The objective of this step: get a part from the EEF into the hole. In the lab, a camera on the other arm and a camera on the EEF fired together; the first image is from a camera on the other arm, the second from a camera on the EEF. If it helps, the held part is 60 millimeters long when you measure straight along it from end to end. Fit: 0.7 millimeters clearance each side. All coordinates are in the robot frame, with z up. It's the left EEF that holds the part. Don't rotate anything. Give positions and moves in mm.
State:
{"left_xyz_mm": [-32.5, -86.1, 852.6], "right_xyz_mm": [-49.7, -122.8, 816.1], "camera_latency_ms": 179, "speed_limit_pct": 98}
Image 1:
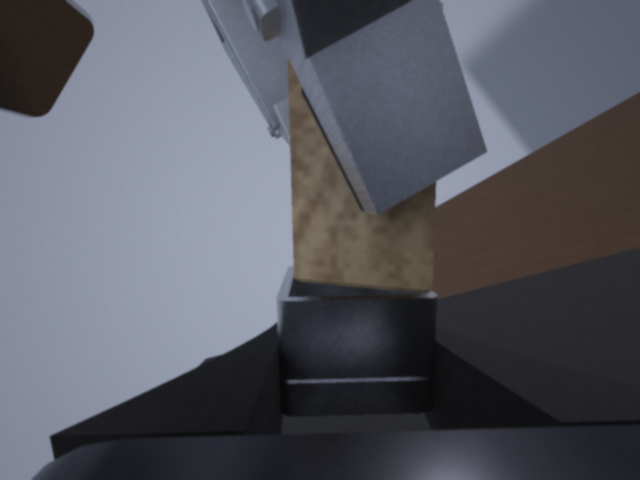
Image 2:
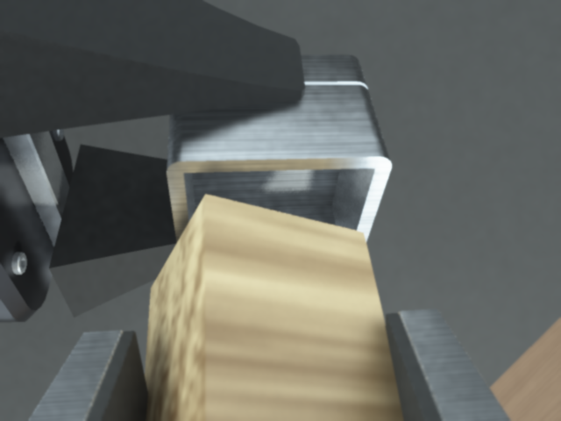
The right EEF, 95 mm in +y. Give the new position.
[-49.7, -27.8, 816.1]
